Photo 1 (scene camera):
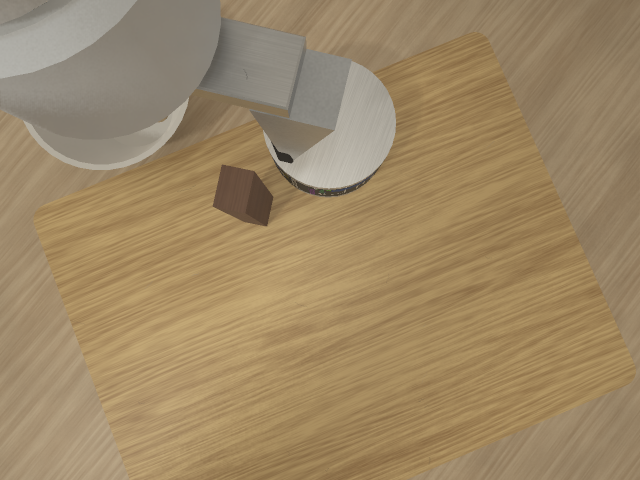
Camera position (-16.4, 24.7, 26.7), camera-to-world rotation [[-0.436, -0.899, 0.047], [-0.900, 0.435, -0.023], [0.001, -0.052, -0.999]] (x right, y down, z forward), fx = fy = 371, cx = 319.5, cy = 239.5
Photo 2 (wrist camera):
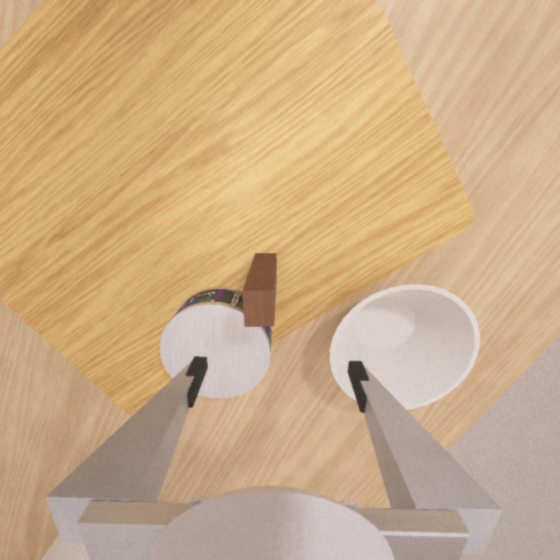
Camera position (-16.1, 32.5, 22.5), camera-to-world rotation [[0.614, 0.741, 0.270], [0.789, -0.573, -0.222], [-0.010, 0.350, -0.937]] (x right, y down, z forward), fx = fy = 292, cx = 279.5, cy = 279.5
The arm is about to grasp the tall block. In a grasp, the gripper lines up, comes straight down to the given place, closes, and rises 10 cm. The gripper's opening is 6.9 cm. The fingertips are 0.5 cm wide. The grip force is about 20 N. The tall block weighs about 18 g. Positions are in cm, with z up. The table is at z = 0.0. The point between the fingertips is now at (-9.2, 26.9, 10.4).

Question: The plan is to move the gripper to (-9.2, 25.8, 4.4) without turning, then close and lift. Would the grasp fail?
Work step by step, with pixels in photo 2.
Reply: Open fingertips: (217, 315) and (316, 318)
Their height above the table: 4.4 cm
Way in: clear.
Between the pads: nothing. They close 1.0 cm to the side of it.
Answer: Yes

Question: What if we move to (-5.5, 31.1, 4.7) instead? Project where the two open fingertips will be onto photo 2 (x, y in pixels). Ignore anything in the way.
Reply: (310, 314) and (412, 317)

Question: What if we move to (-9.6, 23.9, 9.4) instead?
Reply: (167, 372) and (293, 375)

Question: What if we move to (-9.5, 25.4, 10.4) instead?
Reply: (182, 373) and (319, 377)

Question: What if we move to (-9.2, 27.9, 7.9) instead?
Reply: (232, 325) and (354, 329)

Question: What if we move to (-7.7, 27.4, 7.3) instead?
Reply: (244, 342) and (358, 345)

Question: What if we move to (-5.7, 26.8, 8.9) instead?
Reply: (254, 387) and (374, 390)

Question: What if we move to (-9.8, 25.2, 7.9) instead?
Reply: (190, 343) and (308, 346)

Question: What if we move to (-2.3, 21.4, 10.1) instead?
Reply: (220, 479) and (333, 482)
